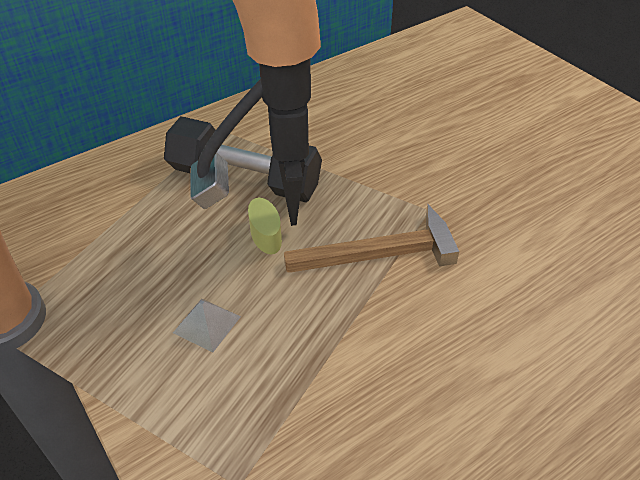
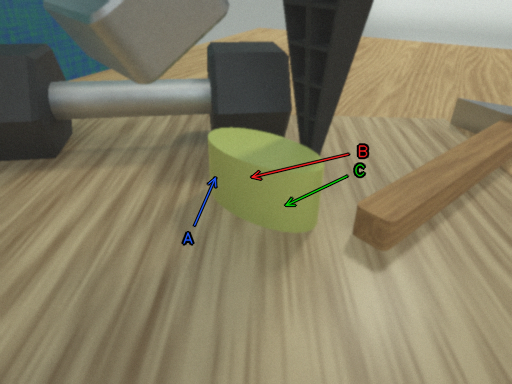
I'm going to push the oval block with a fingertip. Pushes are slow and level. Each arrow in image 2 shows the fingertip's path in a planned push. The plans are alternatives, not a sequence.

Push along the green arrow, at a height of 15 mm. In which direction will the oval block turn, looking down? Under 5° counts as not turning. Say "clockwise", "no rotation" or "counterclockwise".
clockwise

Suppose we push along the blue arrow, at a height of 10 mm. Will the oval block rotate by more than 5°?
Yes.
